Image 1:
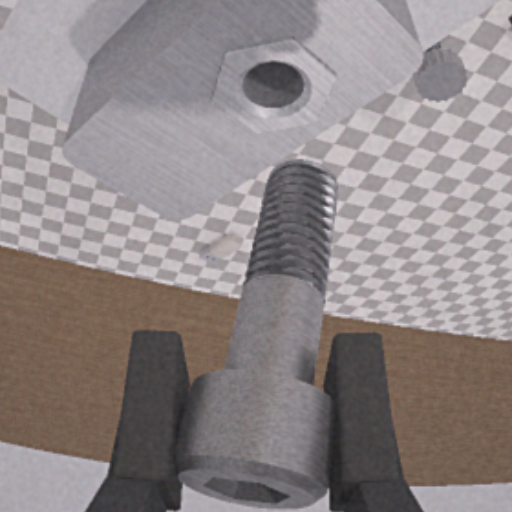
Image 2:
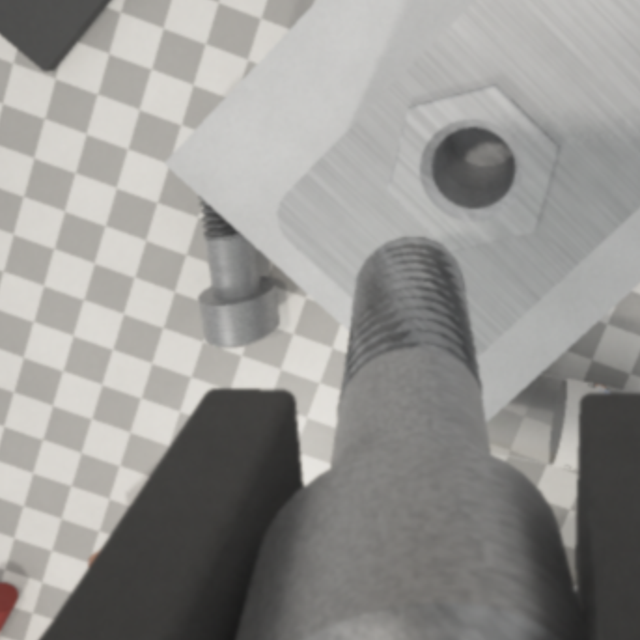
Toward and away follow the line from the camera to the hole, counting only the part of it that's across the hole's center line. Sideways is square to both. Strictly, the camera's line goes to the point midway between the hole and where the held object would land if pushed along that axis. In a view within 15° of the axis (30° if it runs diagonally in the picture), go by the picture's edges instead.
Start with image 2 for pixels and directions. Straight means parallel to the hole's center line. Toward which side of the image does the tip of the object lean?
Left

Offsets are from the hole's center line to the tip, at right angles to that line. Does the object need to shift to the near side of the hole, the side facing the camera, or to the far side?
near

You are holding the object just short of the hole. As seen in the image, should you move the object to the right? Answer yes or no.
Yes
